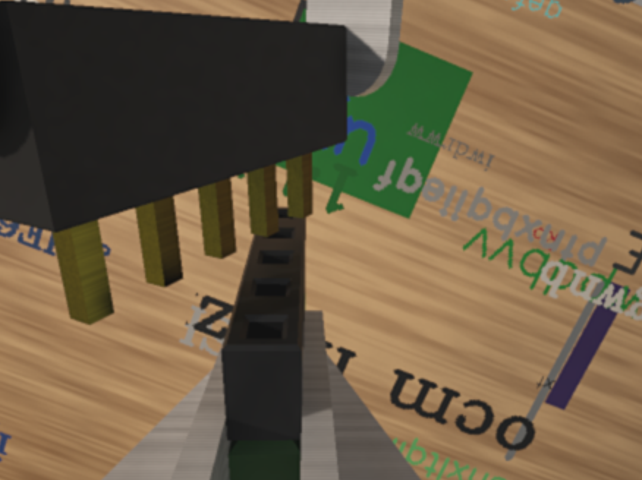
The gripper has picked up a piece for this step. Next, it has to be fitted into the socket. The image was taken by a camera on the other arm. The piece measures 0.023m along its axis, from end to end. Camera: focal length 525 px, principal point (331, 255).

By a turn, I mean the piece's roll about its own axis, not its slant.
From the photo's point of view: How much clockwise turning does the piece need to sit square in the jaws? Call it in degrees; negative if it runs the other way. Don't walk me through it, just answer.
9

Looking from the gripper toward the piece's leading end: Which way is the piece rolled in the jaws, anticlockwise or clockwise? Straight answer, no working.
anticlockwise

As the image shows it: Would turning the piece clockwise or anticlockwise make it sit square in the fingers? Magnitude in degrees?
clockwise, 9 deg
